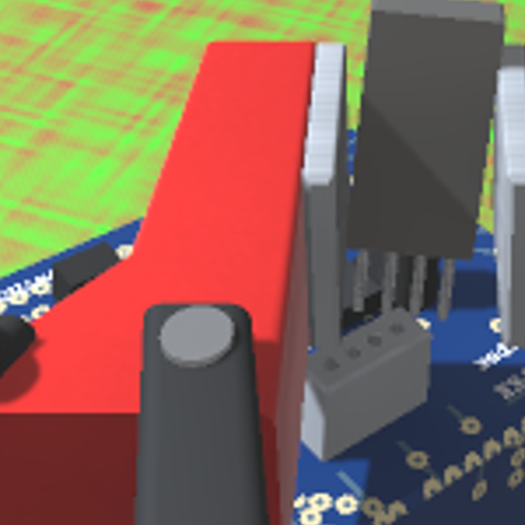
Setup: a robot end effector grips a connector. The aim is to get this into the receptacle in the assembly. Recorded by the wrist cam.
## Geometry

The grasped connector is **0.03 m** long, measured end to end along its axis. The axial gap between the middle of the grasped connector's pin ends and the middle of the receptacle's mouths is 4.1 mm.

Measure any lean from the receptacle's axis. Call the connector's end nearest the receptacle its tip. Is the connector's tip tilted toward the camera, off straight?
Yes.
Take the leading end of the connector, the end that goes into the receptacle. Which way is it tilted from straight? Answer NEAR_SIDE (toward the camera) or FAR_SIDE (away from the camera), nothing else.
NEAR_SIDE
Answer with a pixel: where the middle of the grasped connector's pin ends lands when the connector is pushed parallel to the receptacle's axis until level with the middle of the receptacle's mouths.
[397, 349]
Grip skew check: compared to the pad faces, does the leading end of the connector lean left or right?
Left
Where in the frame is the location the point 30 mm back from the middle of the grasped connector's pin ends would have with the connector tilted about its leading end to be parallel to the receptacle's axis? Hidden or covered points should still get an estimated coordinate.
[418, 17]
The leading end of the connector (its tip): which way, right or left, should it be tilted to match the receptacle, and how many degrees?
Right, 3°
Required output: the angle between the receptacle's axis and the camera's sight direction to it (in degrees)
48°
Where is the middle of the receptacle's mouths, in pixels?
[364, 345]
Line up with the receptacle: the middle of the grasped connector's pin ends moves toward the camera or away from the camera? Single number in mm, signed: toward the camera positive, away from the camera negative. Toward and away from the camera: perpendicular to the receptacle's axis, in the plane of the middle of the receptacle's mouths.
-0.3
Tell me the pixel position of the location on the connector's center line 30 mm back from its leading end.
[438, 7]
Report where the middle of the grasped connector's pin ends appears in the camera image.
[400, 312]
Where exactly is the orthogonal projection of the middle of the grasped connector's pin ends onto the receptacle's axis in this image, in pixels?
[366, 308]
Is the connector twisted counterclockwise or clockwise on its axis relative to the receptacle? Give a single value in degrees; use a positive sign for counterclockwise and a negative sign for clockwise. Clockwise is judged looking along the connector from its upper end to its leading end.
-41
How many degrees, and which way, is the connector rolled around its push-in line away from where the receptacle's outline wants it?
41° clockwise.
